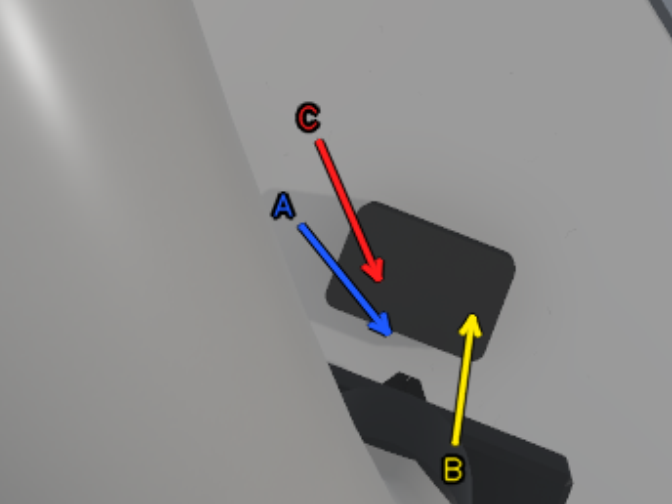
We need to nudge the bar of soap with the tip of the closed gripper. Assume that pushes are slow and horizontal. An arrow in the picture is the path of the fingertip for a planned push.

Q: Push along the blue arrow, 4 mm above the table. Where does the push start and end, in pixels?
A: From [301, 226] to [387, 332]

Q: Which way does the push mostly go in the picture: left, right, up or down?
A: down

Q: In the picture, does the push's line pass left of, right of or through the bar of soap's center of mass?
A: Left of it

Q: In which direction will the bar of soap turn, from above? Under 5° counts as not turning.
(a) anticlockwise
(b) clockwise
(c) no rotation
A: a
